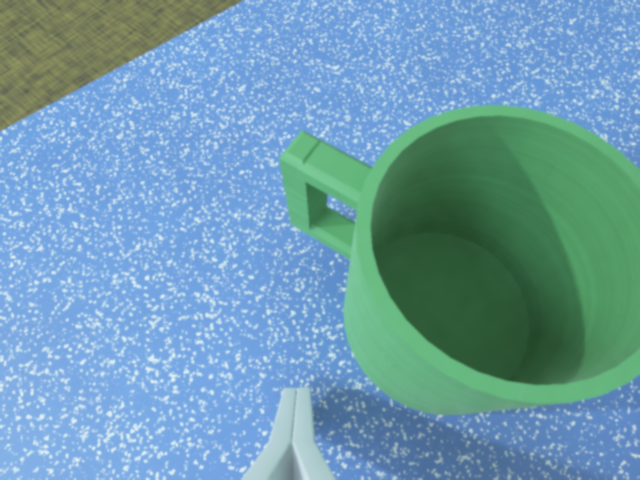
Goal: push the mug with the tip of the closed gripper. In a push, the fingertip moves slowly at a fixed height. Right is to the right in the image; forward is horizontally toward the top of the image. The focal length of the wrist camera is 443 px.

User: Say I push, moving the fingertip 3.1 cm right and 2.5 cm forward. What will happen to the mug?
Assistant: It slides along with almost no turn.

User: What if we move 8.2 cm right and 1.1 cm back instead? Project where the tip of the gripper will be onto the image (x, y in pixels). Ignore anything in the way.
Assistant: [538, 442]

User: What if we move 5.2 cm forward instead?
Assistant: [300, 268]

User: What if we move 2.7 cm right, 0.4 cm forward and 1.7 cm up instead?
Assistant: [379, 390]
